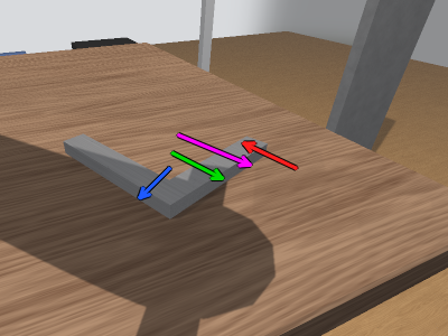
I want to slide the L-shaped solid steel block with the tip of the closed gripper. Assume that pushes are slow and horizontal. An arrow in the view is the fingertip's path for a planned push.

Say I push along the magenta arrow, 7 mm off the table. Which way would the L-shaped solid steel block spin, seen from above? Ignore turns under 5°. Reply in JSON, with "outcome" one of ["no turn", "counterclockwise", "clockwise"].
{"outcome": "clockwise"}
